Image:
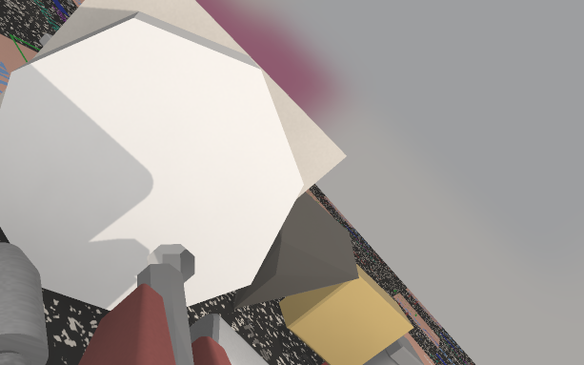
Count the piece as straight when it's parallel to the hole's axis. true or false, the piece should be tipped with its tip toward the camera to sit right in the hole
false

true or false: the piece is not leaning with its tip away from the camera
true

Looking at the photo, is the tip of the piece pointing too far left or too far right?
It's pointing too far left.

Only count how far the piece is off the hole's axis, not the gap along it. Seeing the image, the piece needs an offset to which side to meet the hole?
The right

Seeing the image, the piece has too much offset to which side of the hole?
The left

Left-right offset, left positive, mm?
3 mm

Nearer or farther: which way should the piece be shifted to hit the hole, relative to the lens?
Farther

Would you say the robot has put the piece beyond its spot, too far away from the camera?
No

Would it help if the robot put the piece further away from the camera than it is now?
Yes
